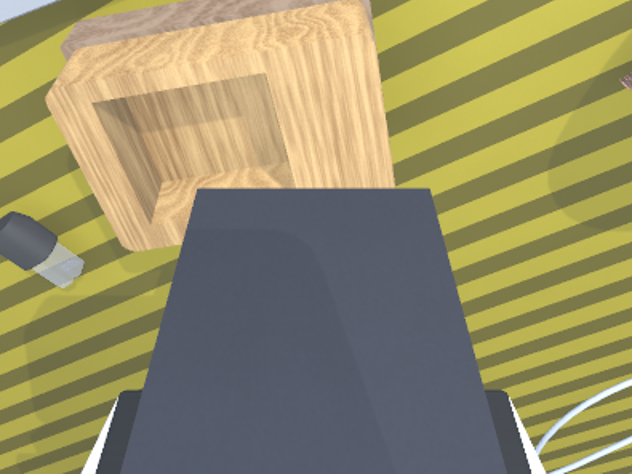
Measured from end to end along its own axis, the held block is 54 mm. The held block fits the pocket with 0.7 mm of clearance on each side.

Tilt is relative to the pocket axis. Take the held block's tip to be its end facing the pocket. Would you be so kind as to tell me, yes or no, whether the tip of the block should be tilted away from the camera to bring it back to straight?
No

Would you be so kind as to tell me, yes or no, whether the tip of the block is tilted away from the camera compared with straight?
Yes

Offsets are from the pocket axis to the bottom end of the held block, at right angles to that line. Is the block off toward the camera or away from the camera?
toward the camera

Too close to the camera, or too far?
Too close.

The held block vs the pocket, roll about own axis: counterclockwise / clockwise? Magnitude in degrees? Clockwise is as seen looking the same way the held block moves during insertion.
clockwise, 10.3 degrees

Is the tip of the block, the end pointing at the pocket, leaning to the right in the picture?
Yes
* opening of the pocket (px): (203, 156)
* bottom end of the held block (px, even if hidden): (313, 268)
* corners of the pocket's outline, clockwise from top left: (91, 102), (265, 72), (300, 202), (150, 226)
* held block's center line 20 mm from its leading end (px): (313, 355)
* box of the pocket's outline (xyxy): [91, 72, 300, 226]
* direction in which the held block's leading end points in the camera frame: [0.00, -0.50, 0.87]
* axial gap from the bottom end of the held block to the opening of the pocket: 42 mm
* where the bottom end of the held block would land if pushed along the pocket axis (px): (307, 140)
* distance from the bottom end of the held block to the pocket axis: 29 mm
